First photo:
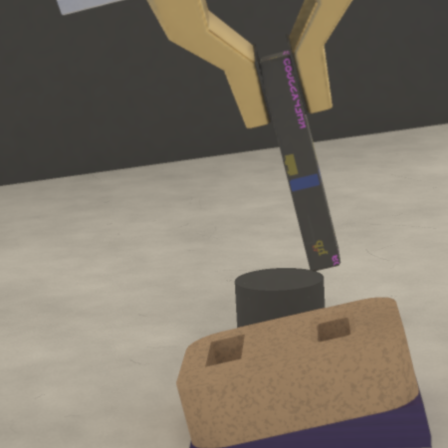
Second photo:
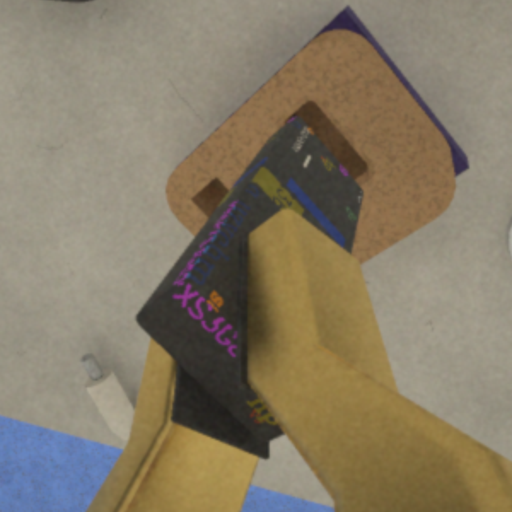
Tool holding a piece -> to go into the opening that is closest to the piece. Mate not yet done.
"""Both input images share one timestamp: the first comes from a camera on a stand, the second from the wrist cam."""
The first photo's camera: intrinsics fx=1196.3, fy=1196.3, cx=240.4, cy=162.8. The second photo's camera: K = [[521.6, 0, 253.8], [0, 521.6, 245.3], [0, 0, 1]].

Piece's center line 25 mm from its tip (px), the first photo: (307, 190)
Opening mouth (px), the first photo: (332, 325)
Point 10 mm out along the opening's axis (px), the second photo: (319, 160)
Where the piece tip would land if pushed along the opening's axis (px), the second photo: (329, 137)
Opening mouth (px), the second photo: (324, 148)
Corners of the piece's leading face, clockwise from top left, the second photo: (270, 141), (297, 117), (361, 192), (333, 212)
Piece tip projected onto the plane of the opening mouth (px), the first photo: (340, 322)
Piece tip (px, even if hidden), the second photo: (316, 166)
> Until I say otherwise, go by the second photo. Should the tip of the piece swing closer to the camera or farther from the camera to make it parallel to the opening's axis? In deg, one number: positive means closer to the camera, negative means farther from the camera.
0
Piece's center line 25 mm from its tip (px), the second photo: (296, 211)
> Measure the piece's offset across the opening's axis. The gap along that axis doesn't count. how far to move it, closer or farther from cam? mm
farther, 3 mm
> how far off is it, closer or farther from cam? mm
closer, 3 mm
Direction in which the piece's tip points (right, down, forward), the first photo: [0.24, 0.96, 0.14]
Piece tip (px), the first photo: (325, 260)
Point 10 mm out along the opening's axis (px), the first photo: (325, 298)
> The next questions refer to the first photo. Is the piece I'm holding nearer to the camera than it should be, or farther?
It's farther than it should be.
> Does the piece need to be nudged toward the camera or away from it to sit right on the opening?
Toward it
